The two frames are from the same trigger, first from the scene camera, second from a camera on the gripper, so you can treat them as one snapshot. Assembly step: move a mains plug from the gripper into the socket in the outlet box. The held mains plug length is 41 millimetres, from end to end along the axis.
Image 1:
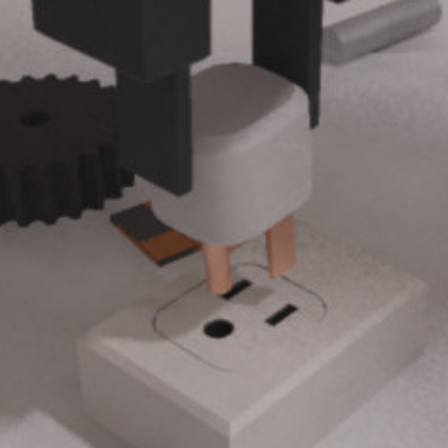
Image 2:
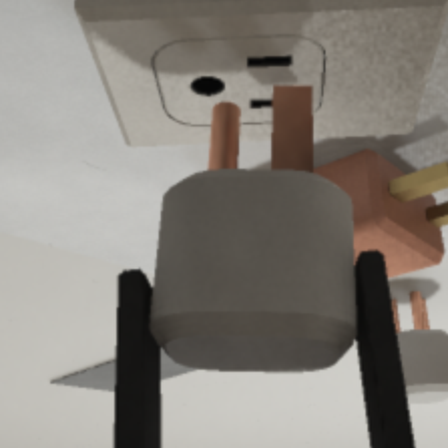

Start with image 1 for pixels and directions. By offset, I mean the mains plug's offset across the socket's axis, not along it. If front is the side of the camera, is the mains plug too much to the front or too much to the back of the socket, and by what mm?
Too much to the back, 4.4 mm.

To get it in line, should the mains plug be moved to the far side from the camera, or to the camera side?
To the camera side, 4.4 mm.

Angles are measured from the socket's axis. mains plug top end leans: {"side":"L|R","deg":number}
{"side":"L","deg":3}

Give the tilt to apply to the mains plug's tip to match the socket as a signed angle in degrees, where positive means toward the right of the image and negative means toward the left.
-3°

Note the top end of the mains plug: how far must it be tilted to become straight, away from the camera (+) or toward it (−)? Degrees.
3°

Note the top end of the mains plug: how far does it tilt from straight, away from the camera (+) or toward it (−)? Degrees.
-3°
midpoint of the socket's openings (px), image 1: [240, 314]
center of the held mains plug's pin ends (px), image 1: [241, 272]
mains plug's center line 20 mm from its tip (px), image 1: [233, 191]
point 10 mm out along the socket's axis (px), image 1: [238, 273]
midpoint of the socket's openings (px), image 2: [241, 84]
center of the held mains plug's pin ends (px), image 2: [261, 107]
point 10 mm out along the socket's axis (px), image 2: [242, 133]
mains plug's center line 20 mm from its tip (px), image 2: [257, 217]
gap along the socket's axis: 6.9 mm
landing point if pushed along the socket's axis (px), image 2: [260, 74]
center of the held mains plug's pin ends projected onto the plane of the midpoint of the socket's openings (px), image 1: [242, 300]

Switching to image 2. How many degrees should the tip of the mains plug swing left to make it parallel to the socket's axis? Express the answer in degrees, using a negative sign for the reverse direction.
4
